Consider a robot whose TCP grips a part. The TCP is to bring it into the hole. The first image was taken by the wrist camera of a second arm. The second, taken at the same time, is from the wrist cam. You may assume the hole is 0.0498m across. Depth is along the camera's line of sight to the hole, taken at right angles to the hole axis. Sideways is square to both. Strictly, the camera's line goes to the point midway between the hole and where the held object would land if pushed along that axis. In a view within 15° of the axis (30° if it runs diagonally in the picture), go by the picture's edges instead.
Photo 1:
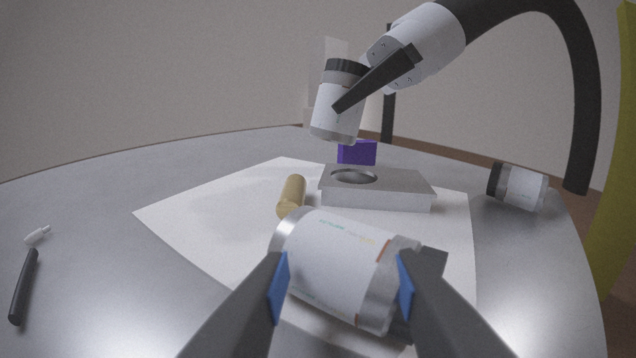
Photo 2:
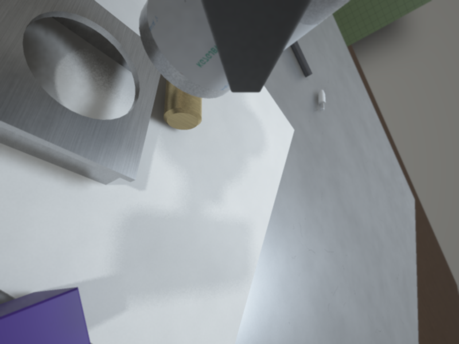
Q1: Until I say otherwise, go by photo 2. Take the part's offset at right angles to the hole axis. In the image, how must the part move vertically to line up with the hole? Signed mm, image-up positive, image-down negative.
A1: +21.5 mm
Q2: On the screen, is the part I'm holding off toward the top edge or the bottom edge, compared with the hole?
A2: bottom
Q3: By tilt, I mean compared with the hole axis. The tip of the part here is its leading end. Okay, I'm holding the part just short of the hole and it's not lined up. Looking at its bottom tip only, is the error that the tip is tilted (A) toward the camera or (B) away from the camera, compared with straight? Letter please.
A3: B
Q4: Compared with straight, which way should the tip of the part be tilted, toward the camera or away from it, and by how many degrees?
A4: Toward the camera, 10°
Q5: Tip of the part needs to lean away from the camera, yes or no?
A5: No
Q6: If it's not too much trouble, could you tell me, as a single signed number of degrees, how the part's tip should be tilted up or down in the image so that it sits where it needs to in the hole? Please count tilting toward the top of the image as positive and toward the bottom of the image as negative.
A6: +7°
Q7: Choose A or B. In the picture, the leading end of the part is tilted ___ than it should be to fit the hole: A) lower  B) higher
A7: A
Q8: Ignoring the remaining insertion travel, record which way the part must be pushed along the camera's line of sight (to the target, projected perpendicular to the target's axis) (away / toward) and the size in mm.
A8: Toward, 14.6 mm
